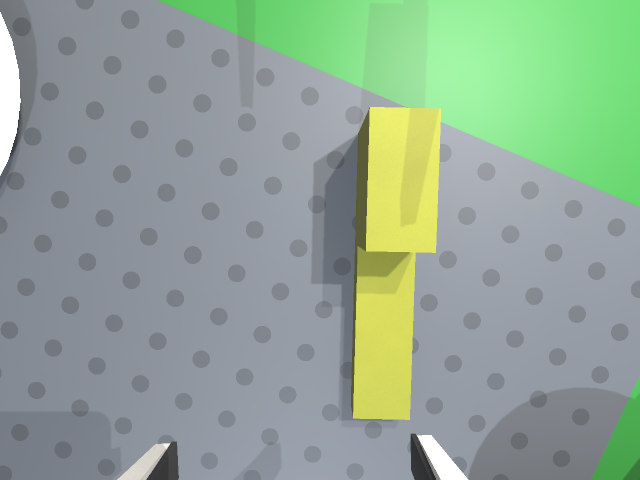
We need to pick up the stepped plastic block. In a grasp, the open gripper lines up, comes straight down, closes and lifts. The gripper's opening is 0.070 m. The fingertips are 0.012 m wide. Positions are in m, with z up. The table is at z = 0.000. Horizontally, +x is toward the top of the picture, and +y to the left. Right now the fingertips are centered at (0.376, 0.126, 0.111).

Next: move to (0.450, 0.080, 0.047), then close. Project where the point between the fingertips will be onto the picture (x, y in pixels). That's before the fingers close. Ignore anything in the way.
(404, 213)

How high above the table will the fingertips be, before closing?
0.047 m

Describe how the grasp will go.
It's held firmly, and lifts cleanly.

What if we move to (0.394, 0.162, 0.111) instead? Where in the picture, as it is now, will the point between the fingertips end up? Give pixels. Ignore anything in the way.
(173, 396)

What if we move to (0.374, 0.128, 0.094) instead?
(291, 430)
